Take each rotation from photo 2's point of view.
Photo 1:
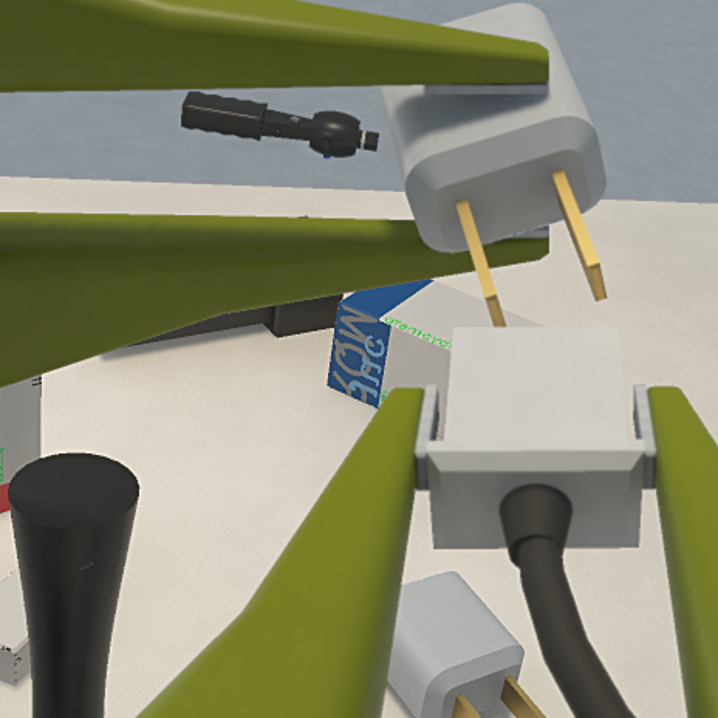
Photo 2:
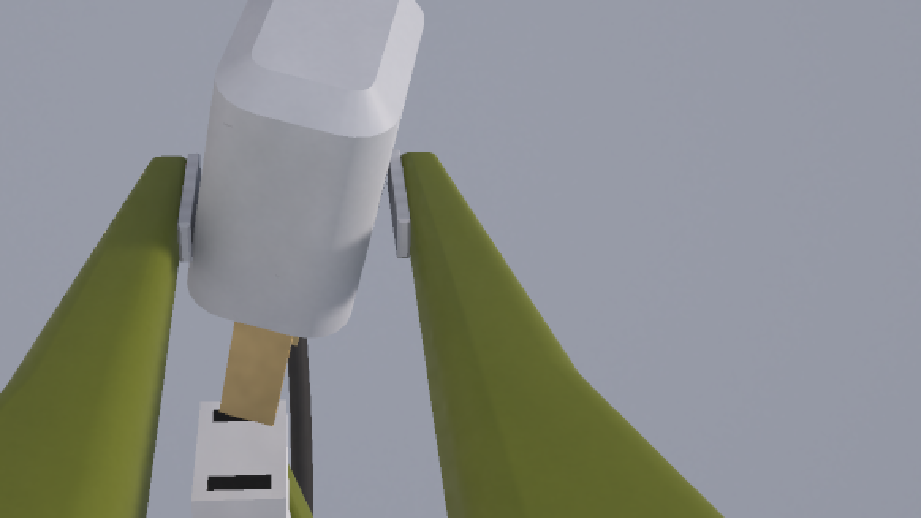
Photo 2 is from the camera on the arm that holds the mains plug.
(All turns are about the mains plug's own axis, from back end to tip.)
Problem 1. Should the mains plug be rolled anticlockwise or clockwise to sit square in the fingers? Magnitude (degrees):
Anticlockwise, 13°
